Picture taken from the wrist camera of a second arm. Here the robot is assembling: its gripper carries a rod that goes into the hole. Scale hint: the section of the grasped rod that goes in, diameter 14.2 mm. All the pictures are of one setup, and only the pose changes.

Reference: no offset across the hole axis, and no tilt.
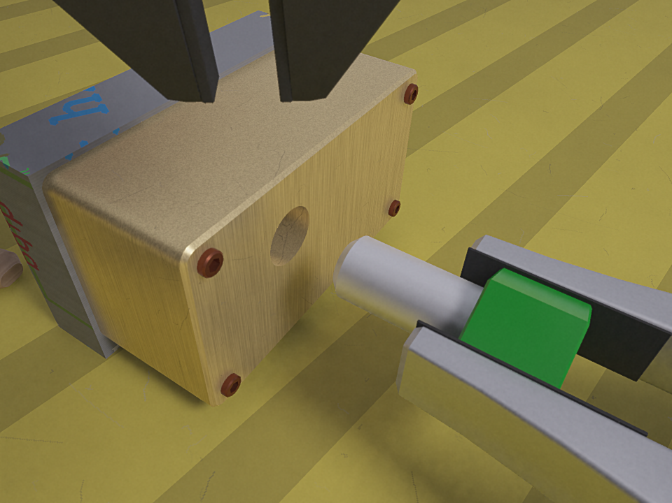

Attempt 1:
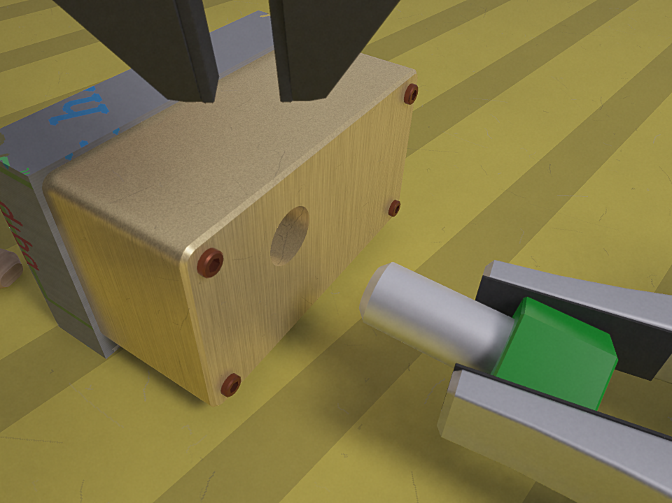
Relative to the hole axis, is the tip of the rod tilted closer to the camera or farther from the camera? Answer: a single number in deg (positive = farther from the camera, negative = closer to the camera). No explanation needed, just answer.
-6.7
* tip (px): [370, 288]
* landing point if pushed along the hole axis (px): [291, 249]

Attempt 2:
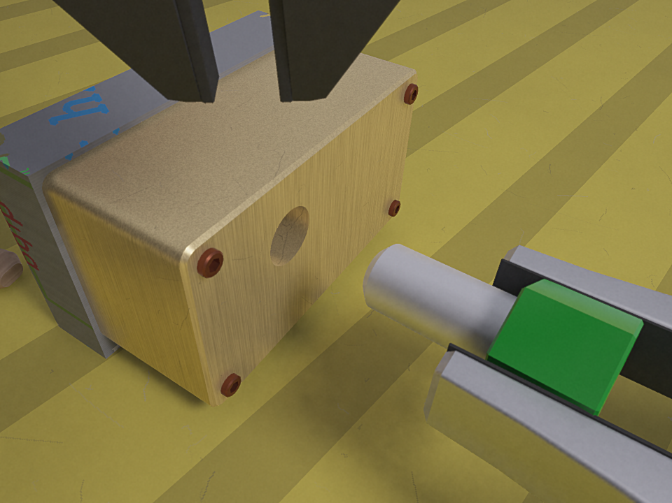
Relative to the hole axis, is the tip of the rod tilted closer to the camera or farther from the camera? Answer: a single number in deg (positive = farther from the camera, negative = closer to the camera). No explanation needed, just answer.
8.1
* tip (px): [377, 272]
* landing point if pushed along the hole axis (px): [290, 231]

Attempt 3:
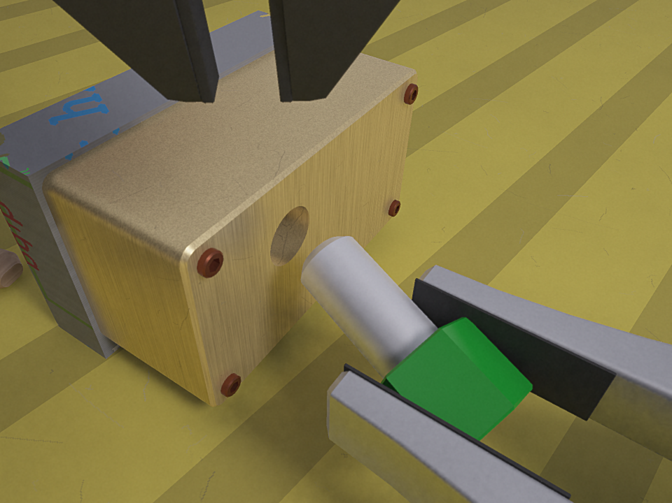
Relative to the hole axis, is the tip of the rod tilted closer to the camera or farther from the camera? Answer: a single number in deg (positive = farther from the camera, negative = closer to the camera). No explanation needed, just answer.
0.3
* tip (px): [322, 254]
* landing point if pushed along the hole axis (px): [284, 236]

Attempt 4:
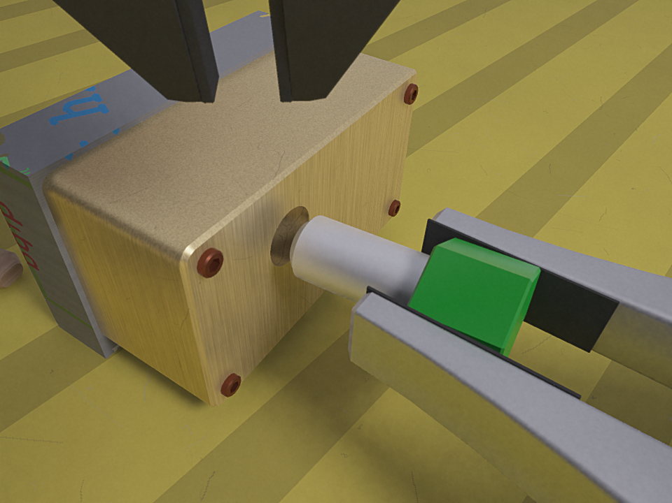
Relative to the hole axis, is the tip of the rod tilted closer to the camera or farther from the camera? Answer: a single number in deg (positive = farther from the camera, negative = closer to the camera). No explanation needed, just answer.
1.0
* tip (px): [303, 243]
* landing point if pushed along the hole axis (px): [286, 235]

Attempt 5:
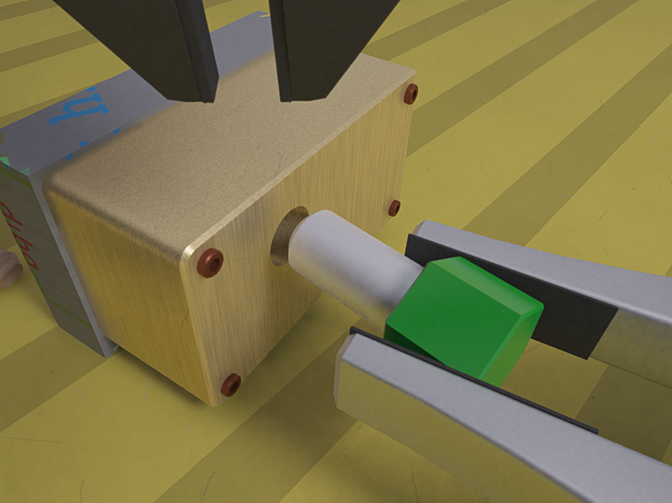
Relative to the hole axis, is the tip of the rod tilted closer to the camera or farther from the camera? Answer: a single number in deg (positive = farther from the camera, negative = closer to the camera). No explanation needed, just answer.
6.9
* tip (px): [306, 236]
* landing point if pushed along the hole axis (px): [283, 225]

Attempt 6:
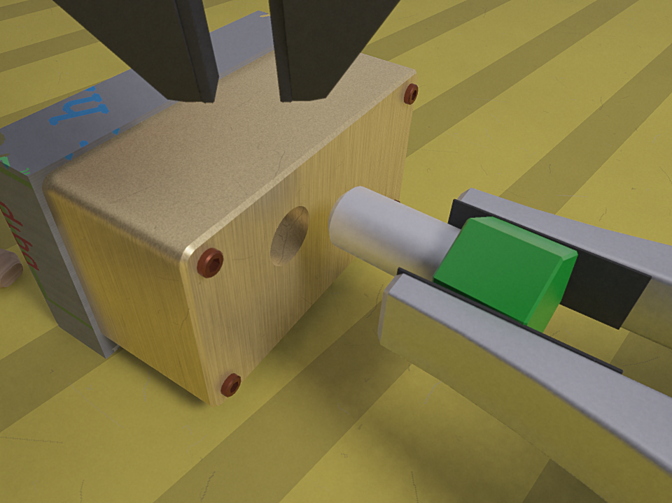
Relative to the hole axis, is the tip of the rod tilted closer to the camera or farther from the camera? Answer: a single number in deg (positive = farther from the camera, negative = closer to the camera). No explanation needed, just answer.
7.5
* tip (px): [343, 213]
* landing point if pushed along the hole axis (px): [313, 200]
